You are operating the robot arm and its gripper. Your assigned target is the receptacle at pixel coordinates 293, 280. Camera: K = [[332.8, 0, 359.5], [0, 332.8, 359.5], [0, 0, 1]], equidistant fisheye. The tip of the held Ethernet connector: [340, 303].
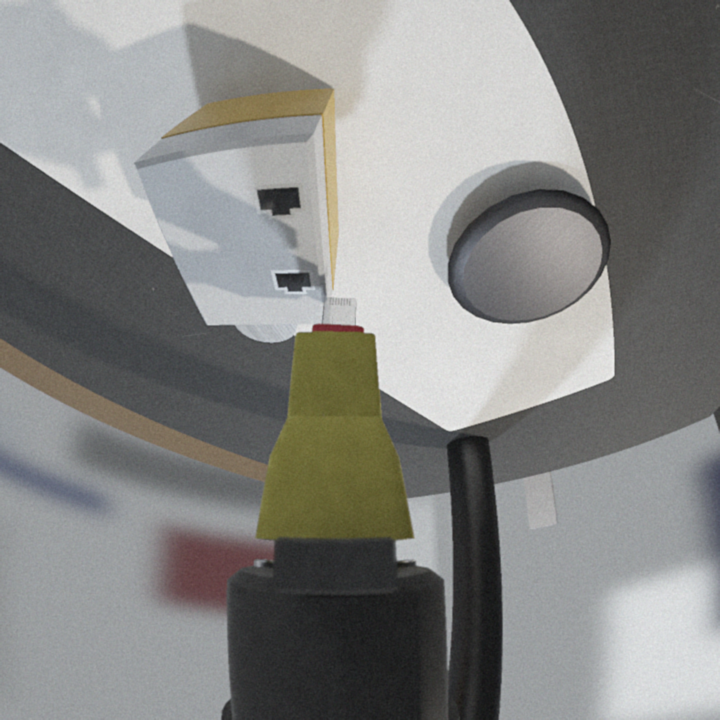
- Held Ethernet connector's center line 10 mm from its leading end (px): [338, 324]
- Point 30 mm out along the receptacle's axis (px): [279, 349]
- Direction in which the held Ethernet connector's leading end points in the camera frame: [0.01, -0.84, 0.54]
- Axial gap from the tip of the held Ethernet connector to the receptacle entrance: 0.0024 m
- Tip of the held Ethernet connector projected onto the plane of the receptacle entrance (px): [340, 298]
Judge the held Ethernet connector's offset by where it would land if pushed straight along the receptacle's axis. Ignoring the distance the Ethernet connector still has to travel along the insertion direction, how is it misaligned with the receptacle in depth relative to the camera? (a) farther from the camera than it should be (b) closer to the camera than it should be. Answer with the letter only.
a
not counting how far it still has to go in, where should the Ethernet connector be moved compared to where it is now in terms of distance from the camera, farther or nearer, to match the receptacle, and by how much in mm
nearer, 6.4 mm
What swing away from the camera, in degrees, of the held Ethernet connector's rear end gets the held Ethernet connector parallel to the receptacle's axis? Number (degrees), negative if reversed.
0.0
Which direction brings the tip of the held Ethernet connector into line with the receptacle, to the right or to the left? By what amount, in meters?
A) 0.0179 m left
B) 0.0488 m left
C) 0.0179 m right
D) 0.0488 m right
A
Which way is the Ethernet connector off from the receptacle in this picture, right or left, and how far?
Right, 17.9 mm
